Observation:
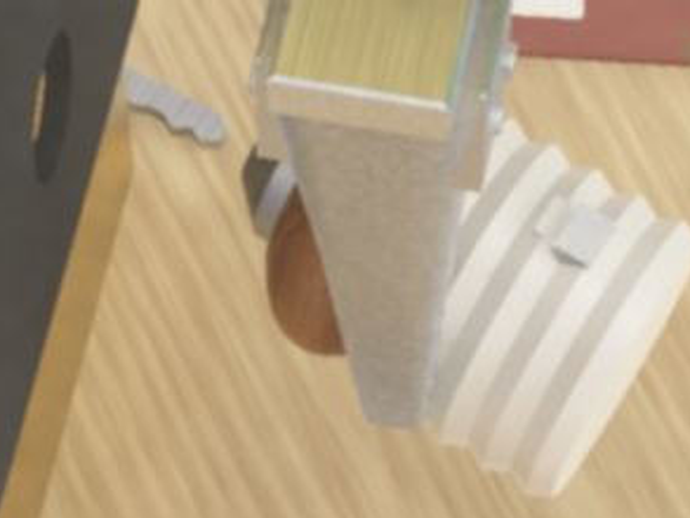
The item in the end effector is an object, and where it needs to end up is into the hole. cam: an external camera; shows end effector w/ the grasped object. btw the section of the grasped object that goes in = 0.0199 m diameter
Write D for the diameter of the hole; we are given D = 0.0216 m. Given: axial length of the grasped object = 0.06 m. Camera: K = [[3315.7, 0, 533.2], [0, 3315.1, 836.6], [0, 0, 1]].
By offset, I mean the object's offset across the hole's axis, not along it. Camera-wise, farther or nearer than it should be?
Farther

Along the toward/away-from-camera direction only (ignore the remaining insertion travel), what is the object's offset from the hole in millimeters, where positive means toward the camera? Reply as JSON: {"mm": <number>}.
{"mm": -3.8}

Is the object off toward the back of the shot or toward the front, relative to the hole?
Toward the back

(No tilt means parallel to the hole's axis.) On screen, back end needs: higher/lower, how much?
Higher, 21°

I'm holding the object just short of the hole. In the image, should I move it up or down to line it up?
up

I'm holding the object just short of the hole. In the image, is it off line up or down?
down
